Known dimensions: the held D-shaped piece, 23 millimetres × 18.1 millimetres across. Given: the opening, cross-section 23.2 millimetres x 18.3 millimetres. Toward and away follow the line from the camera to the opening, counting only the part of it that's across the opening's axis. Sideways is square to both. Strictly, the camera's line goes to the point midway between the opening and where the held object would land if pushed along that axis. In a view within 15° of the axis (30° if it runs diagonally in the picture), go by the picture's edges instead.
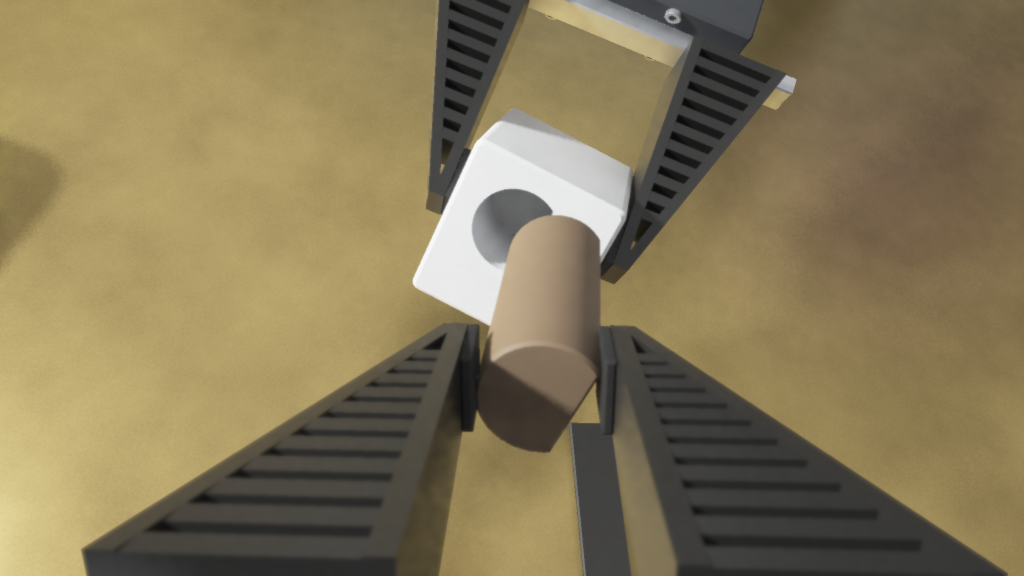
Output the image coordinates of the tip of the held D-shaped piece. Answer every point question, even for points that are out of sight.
[556, 259]
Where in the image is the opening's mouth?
[515, 231]
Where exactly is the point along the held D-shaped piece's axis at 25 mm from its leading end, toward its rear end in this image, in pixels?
[551, 308]
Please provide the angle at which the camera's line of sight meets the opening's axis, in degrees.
21
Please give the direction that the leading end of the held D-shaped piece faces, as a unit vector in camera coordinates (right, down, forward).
[0.10, -0.44, 0.89]
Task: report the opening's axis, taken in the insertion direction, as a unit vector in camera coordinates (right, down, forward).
[0.18, -0.38, 0.91]
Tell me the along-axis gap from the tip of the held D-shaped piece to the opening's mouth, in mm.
17.4
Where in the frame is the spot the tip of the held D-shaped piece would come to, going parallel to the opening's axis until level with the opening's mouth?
[565, 235]
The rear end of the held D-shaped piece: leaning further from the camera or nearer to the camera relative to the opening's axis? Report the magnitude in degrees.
1° further
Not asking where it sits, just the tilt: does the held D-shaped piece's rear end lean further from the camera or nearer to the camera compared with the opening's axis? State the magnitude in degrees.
1° further
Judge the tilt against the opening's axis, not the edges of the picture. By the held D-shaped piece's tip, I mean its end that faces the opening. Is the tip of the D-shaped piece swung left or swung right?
It's swung left.
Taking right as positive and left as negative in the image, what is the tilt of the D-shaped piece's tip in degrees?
-6°
